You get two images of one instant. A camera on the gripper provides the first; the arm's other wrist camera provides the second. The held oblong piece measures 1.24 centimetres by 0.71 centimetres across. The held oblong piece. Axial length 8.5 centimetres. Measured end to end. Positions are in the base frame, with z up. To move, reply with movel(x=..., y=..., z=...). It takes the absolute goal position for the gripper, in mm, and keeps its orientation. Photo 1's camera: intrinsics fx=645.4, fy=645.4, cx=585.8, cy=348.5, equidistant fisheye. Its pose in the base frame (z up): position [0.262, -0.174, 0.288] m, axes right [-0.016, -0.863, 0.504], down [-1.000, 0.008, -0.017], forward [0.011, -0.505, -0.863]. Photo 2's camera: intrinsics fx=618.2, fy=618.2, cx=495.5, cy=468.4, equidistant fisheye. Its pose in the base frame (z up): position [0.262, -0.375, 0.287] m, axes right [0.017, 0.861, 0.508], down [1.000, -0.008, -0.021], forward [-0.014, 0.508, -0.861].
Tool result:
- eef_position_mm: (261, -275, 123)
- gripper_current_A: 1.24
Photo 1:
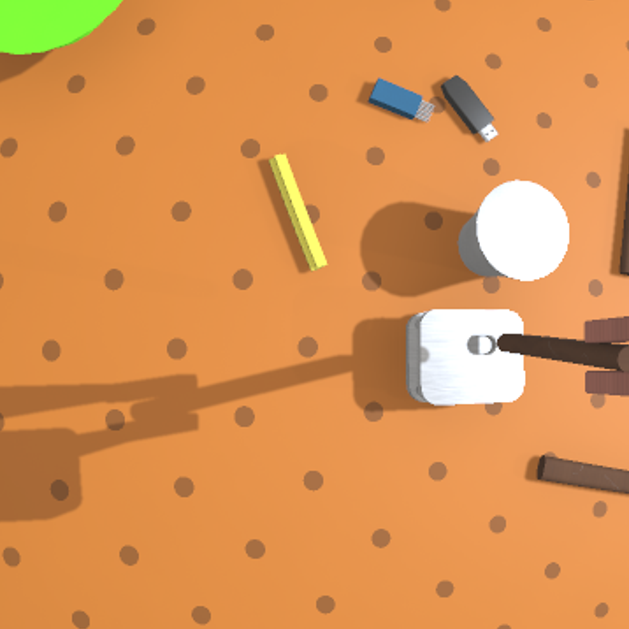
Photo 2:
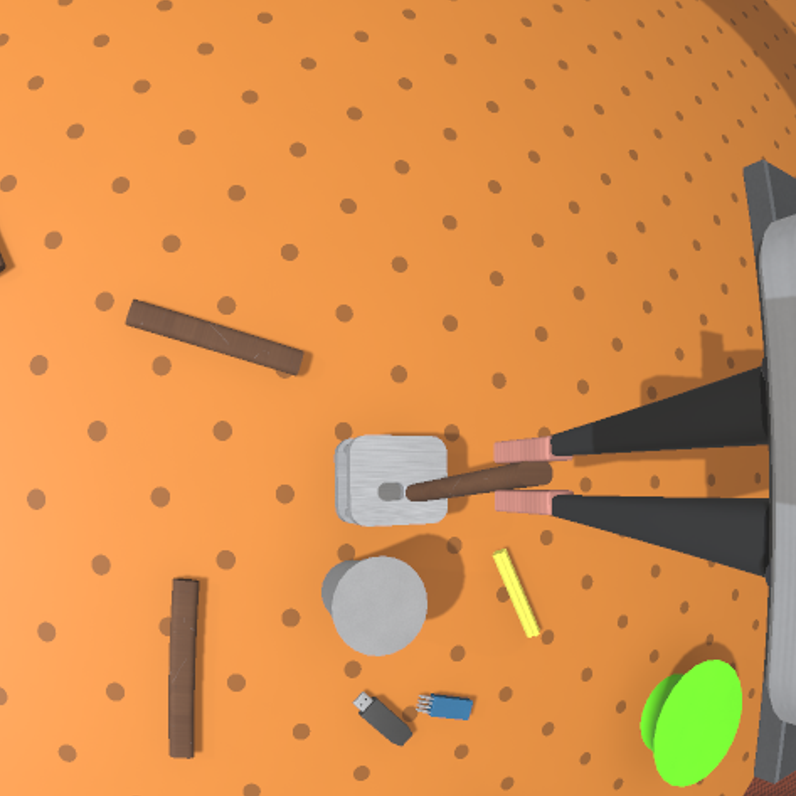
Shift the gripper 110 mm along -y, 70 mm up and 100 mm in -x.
movel(x=161, y=-385, z=193)

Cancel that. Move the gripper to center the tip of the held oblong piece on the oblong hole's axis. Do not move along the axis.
movel(x=261, y=-275, z=123)
